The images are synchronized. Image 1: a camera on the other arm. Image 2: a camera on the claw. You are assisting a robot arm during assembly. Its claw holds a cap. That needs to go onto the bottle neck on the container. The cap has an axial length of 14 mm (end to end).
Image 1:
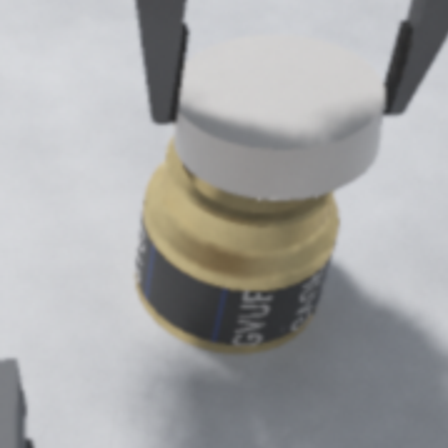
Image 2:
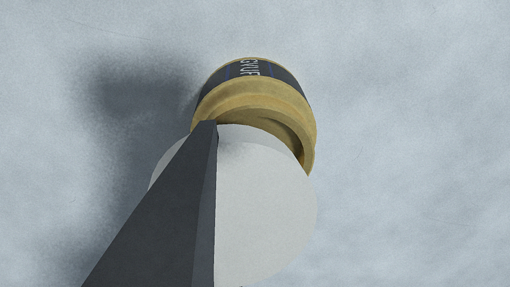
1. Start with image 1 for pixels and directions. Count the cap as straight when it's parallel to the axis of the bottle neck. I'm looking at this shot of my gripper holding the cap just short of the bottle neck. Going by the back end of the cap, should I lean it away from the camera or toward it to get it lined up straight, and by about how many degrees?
Toward the camera, 5°

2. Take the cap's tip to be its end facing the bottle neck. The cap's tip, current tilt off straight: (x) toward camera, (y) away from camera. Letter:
x

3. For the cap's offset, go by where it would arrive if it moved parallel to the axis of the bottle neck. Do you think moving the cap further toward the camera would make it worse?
Yes

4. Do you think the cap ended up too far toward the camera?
Yes

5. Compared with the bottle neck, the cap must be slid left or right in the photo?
Left

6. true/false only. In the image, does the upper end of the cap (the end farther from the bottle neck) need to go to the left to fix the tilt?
false

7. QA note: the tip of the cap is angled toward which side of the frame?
Right

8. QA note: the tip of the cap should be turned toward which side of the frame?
Left
